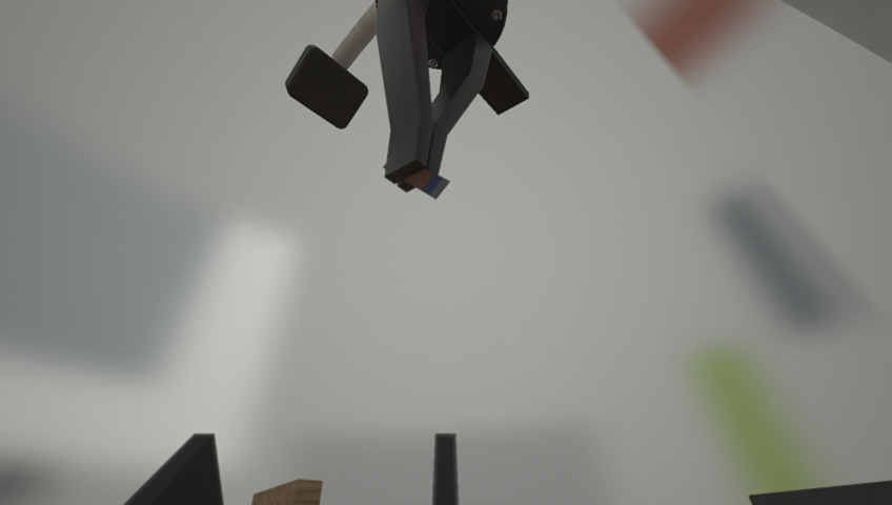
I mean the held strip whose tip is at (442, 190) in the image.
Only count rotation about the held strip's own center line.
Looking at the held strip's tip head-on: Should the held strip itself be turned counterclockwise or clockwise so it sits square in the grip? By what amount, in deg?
Counterclockwise, 5°

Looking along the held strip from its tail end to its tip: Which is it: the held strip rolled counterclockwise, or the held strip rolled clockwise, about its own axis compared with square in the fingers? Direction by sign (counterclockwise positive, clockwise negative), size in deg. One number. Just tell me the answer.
5
